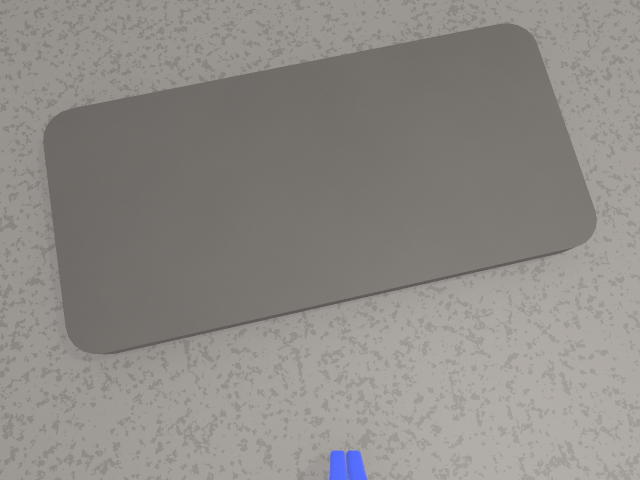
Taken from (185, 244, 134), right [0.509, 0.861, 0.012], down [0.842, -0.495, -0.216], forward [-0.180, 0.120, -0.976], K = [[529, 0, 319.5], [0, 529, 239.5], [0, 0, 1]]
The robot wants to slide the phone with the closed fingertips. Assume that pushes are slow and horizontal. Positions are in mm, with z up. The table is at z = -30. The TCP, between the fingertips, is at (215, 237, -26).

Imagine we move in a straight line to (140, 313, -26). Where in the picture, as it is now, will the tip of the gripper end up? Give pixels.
(425, 124)

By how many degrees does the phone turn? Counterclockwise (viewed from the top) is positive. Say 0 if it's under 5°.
33
